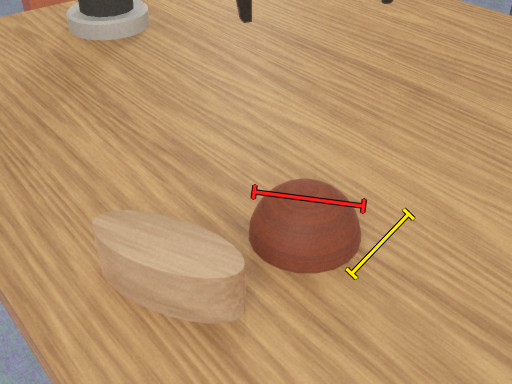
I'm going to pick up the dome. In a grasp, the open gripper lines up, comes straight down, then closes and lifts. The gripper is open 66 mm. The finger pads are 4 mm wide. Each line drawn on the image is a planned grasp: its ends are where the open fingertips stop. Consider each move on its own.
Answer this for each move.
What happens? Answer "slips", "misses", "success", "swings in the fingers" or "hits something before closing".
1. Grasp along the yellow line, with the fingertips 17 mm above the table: misses
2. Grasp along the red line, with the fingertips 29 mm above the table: slips
